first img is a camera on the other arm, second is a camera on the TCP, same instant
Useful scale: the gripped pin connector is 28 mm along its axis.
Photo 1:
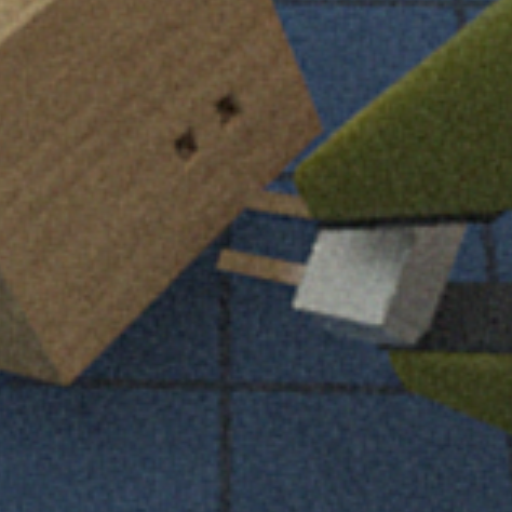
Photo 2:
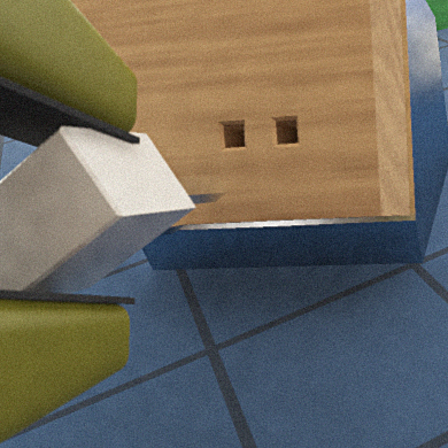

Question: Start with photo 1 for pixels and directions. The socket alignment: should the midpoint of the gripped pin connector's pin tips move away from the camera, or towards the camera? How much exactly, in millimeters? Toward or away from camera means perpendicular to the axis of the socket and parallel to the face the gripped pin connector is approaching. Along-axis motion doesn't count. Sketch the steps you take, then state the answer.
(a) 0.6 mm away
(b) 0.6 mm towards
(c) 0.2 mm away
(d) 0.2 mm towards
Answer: Photo 1: leading end at (237, 231), socket at (209, 128)
Photo 2: leading end at (195, 205), socket at (258, 133)
Let g be the gap along the axis, d the offset away from photo 1's camera, and s the offset downward in photo 1
s ≈ 12.0 mm
In photo 1 it looks 4.2 mm out along the axis: 0.7 g + 0.71 d - 0.03 s = 4.2
In photo 2 it looks 6.3 mm out along the axis: 0.46 g - 0.82 d + 0.34 s = 6.3
Solving: g = 5.9 mm, d = 0.6 mm
So: b
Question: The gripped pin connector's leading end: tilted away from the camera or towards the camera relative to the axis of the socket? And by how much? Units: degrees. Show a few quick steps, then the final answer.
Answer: If it were straight, the gripped pin connector would be seen about 46° from end-on
It's seen about 49° from end-on
Its back end leans 49 - 46 = 3° away from the camera, so its leading end points towards the camera
So: 3° towards
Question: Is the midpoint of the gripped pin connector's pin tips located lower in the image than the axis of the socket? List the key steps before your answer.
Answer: Leading end at (237, 231), socket at (209, 128)
Gap along the axis ≈ 5.9 mm
Pushed straight in, it lands at (202, 227)
Its miss has a component of 98.9 px down in the image
Scale that way ≈ 8.25 px/mm
Offset = 98.9 / 8.25 = 12.0 mm
So: yes
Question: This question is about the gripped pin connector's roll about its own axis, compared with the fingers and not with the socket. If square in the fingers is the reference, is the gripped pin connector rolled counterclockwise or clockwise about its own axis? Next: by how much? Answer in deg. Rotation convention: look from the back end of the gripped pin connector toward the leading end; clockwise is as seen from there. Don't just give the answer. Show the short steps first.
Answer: Across its leading end, its midline runs from (221, 271) to (252, 192)
Square in the fingers, that would run from (210, 256) to (263, 207)
So it's rolled about 32° counterclockwise
So: 32° counterclockwise
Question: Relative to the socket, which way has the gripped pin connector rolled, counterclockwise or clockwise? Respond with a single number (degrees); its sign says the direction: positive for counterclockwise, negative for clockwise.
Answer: 30
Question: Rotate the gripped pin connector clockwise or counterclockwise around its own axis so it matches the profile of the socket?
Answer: clockwise
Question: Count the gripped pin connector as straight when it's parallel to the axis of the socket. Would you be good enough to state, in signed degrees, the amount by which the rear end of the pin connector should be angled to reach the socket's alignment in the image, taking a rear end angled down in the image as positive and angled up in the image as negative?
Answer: -2°
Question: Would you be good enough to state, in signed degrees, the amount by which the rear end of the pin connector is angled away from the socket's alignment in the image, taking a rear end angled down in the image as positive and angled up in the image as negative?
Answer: +2°
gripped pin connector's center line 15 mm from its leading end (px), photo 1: (336, 250)
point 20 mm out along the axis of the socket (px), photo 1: (334, 136)
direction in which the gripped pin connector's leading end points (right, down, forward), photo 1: [-0.70, -0.20, 0.68]
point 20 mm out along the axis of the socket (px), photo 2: (170, 109)
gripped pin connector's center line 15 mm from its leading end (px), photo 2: (120, 213)
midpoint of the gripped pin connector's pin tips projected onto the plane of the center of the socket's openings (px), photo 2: (218, 206)
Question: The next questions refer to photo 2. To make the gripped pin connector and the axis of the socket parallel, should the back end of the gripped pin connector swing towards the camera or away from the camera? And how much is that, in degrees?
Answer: 2° away
